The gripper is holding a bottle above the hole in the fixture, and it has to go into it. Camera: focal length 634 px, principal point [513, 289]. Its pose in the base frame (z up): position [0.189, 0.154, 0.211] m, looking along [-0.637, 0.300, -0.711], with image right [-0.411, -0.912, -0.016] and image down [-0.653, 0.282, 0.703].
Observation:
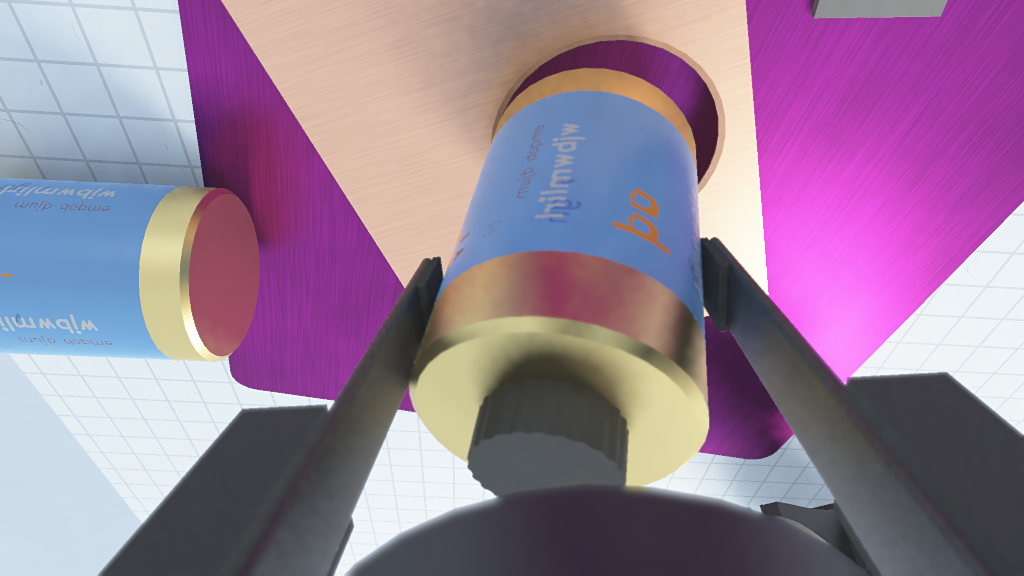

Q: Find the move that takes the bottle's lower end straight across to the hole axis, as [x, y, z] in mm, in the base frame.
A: [-2.6, -4.7, 0.0]
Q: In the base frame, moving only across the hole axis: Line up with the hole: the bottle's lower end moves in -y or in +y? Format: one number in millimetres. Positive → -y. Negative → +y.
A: 4.7
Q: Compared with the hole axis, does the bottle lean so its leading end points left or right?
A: Right
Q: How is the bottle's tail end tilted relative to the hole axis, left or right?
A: Left
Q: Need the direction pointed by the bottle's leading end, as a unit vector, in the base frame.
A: [-0.04, -0.15, -0.99]
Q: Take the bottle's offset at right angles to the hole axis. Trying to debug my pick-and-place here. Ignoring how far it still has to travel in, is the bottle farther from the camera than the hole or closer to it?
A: Closer
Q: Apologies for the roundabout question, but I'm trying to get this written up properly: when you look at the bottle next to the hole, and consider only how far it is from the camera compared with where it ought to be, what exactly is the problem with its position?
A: It's too close to the camera
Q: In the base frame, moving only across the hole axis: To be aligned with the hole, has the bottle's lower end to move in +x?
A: No
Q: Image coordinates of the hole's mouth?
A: [606, 149]
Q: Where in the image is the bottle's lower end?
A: [592, 160]
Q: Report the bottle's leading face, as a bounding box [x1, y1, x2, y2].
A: [500, 72, 689, 231]
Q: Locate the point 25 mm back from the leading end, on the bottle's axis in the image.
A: [584, 208]
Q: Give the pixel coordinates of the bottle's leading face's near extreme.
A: [578, 72]
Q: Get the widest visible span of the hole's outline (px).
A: 225 px
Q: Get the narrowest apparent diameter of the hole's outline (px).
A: 188 px
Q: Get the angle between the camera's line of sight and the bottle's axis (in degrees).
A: 34.2°
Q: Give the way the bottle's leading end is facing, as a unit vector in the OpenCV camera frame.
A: [0.17, -0.71, 0.68]
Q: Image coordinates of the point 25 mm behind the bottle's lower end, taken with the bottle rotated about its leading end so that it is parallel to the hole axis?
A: [598, 207]
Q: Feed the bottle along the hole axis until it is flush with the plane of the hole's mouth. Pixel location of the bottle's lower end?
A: [590, 147]
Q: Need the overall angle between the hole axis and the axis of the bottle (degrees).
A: 8.9°
